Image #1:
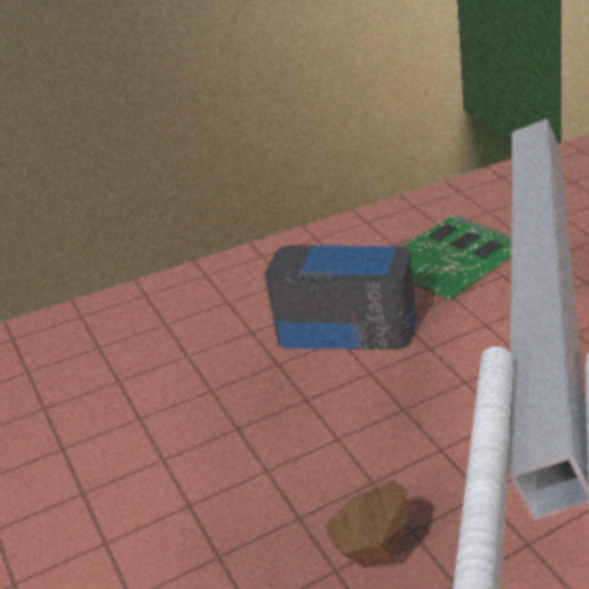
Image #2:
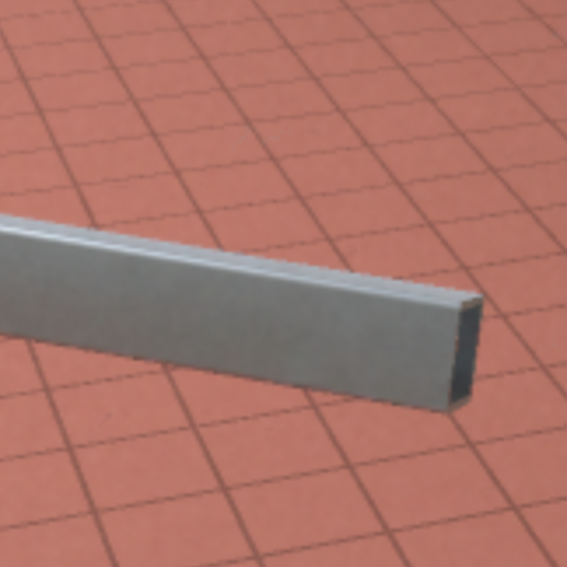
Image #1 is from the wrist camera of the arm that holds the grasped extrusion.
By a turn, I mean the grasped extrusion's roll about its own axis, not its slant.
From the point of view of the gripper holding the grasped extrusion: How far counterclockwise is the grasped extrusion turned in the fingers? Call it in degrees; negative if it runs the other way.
21.3
